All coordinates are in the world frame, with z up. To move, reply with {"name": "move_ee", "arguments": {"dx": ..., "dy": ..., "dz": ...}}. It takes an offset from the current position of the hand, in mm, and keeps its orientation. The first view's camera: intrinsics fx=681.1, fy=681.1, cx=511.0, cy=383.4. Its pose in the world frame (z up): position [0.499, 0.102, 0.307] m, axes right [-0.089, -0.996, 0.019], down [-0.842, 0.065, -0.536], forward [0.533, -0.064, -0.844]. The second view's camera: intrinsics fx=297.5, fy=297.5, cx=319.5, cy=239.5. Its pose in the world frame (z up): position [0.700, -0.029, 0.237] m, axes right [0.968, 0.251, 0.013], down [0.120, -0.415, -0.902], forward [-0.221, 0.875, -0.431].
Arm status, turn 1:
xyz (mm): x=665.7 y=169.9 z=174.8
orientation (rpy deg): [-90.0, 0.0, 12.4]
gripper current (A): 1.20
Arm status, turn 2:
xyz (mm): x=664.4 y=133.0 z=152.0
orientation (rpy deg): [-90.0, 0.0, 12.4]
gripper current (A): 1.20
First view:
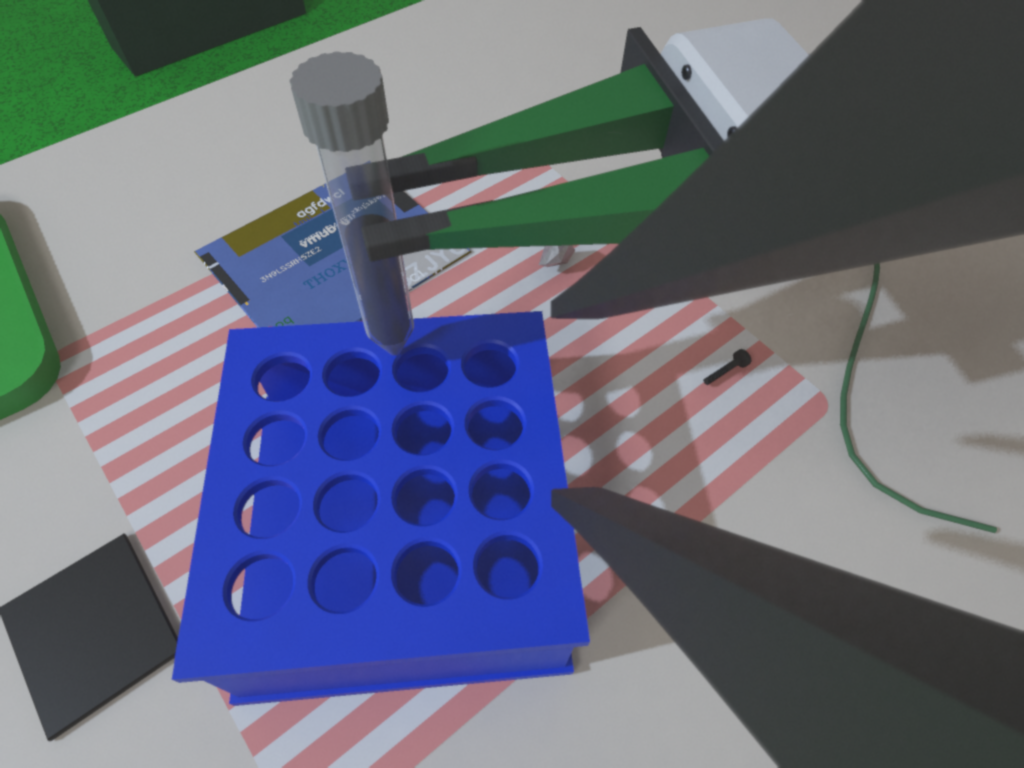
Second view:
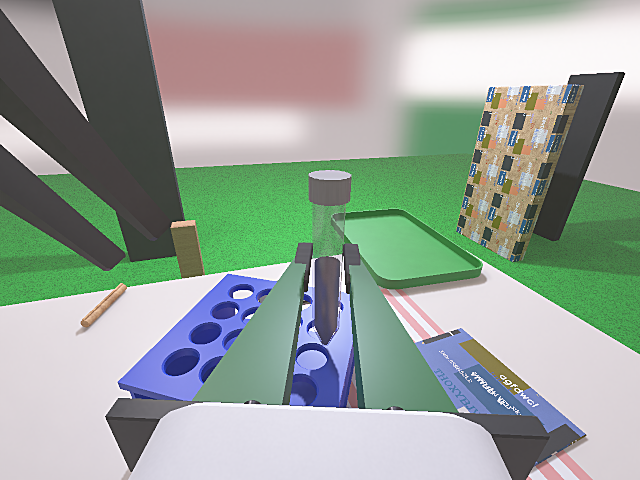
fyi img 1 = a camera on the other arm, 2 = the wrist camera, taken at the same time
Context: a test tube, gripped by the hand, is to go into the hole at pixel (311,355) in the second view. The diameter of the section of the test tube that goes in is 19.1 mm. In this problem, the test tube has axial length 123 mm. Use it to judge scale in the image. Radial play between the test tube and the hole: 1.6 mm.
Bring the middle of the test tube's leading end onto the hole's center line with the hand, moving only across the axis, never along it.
{"name": "move_ee", "arguments": {"dx": -7.1, "dy": -10.5, "dz": 0.0}}
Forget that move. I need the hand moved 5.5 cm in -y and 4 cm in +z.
{"name": "move_ee", "arguments": {"dx": 0.0, "dy": -55.0, "dz": 40.0}}
